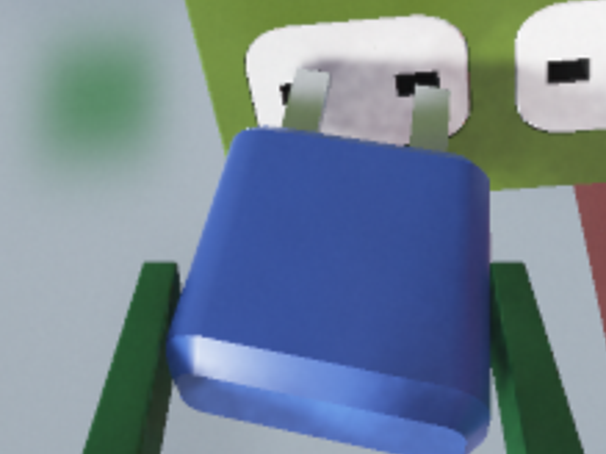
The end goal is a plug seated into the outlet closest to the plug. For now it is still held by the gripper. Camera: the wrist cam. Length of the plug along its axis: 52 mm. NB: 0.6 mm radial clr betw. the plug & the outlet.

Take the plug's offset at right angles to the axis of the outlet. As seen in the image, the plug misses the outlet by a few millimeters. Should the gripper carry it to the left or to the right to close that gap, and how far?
To the left, 2.4 mm
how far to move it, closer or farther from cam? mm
farther, 3.9 mm
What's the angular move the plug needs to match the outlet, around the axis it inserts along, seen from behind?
7 degrees counterclockwise
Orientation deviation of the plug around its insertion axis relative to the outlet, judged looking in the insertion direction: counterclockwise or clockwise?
clockwise
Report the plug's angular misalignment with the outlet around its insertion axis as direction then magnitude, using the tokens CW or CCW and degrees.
CW 7
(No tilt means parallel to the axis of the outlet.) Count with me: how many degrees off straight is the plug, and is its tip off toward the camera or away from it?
3 degrees, toward the camera.
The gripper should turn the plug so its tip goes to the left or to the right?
So the tip goes to the left.
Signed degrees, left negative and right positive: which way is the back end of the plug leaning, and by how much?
-10°
